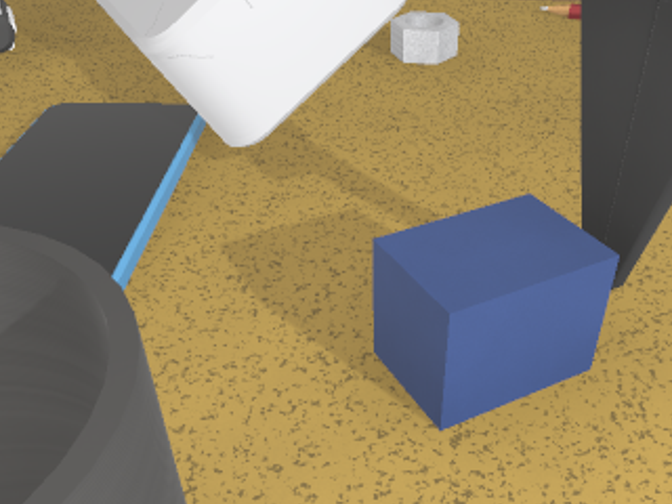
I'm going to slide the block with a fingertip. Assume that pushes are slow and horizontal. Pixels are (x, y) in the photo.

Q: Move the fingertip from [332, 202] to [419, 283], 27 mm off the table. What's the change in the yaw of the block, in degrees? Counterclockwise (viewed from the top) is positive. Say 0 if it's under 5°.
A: 25
